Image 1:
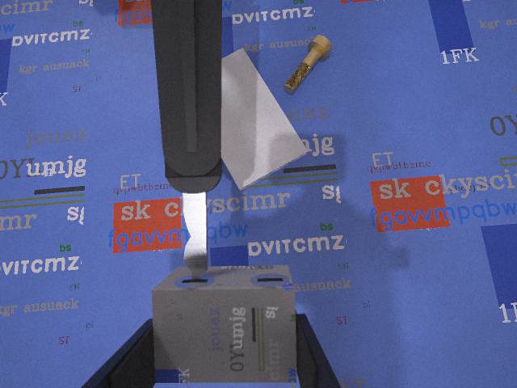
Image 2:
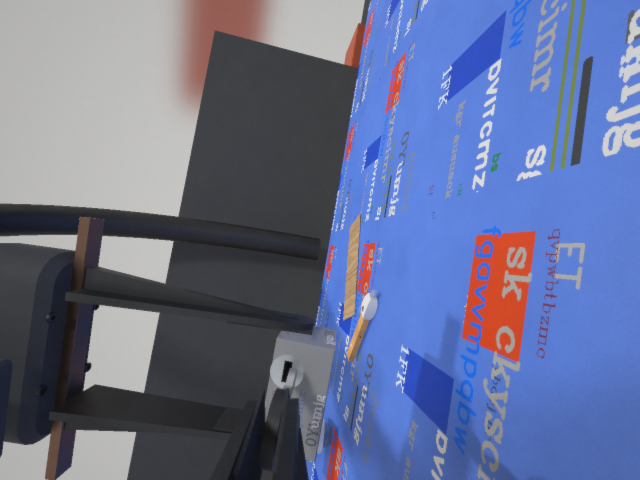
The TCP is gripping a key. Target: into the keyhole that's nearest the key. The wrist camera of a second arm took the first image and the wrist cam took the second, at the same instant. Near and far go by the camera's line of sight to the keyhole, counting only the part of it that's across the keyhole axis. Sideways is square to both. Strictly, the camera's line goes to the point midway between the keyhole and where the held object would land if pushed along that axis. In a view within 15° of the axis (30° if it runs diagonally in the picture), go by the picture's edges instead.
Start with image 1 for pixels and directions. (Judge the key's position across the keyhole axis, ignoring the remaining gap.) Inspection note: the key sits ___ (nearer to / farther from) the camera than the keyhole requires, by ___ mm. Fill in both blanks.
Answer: Farther from, 3 mm
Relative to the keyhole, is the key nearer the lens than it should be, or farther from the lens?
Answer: Farther
